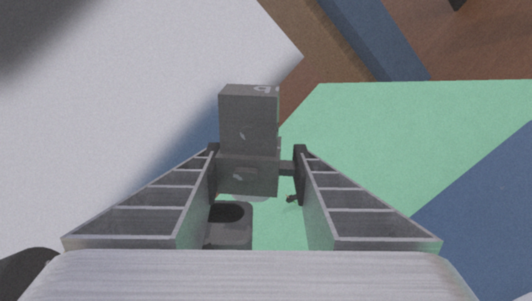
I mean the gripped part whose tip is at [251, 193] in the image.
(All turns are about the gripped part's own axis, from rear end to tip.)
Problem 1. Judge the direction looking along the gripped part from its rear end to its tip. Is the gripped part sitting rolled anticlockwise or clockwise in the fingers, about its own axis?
clockwise

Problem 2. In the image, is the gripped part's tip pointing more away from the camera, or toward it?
away

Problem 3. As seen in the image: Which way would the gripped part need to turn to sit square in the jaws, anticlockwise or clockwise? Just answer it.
anticlockwise

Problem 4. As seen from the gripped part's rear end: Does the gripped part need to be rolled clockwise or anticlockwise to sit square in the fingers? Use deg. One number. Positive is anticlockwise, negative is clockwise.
+6
